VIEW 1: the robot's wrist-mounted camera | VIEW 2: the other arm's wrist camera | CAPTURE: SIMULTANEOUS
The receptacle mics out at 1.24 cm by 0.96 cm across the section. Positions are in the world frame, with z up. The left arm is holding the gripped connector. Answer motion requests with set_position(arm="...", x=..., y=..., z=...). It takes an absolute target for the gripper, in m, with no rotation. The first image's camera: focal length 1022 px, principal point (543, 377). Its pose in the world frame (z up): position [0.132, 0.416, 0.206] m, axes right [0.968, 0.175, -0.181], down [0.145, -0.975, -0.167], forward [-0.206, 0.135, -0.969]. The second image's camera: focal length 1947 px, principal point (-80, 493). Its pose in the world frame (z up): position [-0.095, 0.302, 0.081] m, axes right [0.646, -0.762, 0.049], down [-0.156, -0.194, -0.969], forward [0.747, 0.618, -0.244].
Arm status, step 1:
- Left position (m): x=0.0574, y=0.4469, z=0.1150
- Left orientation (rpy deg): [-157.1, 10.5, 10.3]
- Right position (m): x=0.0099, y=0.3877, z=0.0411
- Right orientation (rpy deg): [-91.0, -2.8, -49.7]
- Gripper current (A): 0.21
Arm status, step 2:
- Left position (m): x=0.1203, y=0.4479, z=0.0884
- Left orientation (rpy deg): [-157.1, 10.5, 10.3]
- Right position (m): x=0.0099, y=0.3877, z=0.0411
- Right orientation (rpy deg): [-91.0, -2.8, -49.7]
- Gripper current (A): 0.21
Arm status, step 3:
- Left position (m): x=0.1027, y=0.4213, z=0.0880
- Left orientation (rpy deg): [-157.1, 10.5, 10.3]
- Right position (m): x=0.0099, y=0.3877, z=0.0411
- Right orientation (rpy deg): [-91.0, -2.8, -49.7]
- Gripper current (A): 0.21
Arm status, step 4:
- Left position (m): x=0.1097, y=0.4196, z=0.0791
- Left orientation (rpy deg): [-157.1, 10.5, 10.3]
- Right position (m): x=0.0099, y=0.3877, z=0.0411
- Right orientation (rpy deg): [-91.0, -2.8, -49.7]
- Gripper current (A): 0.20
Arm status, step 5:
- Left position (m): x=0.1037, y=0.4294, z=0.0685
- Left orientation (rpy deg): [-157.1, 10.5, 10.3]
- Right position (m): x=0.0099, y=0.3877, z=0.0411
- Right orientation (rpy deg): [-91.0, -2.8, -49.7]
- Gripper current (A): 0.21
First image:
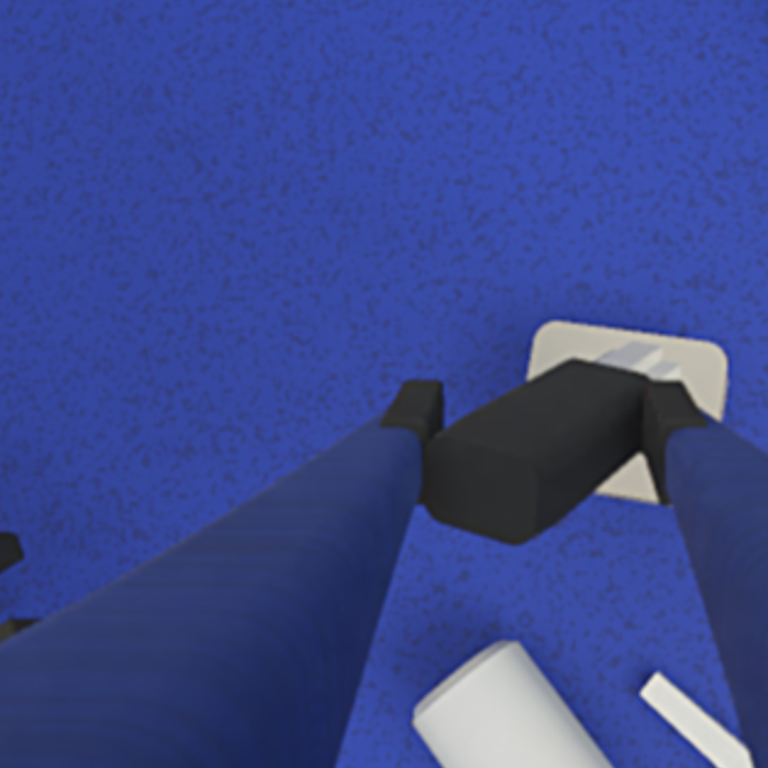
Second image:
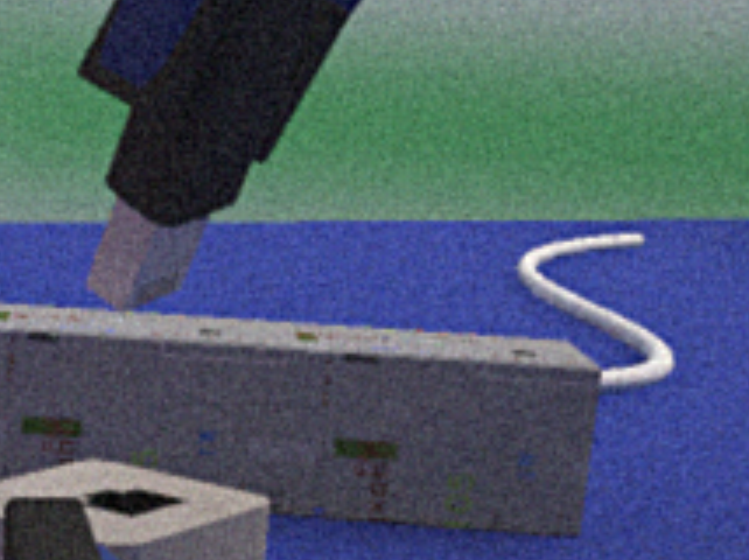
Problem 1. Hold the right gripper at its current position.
set_position(arm="right", x=0.0099, y=0.3877, z=0.0411)
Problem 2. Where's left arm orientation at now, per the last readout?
[-157.1, 10.5, 10.3]
